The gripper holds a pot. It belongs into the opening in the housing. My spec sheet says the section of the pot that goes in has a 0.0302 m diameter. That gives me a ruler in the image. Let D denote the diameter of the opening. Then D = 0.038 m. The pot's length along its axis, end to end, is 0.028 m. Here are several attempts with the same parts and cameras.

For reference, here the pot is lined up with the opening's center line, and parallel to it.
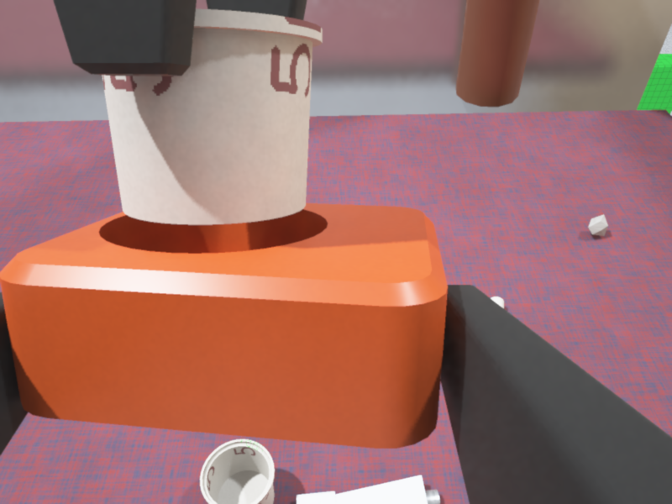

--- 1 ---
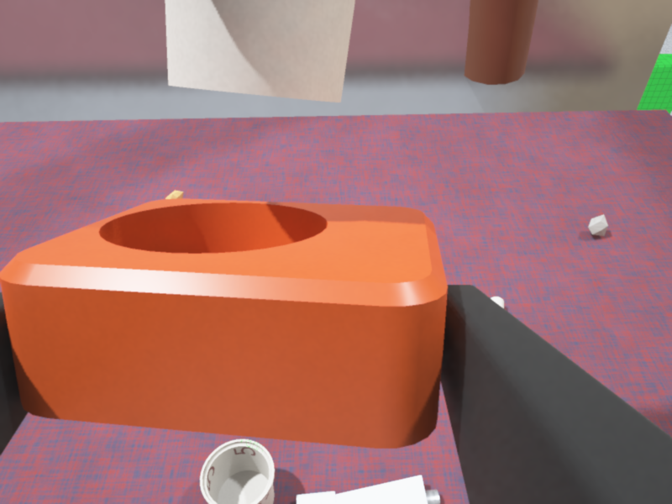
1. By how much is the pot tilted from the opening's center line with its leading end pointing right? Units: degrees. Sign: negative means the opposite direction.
-5
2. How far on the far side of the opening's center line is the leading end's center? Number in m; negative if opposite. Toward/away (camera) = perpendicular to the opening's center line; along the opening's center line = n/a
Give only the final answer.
0.0081
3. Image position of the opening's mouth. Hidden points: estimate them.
[218, 223]
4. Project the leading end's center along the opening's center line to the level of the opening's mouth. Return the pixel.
[260, 212]

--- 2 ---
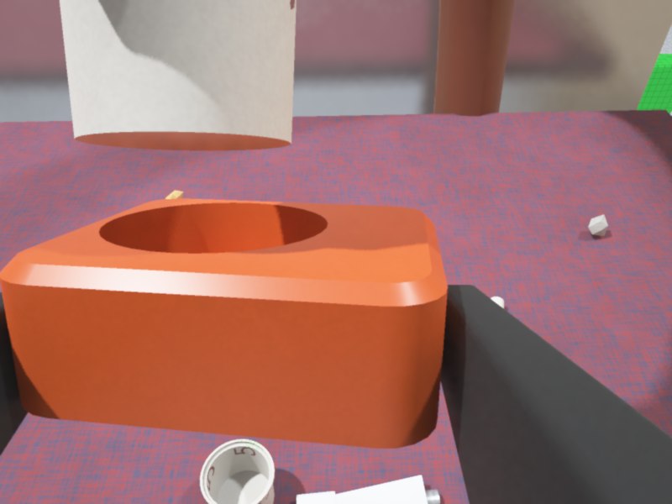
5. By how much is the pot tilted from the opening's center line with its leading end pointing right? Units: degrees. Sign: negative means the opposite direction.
-2
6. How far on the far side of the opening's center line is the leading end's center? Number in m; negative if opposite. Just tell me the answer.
-0.0092
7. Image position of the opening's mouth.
[218, 223]
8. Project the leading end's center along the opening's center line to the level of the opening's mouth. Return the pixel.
[194, 237]
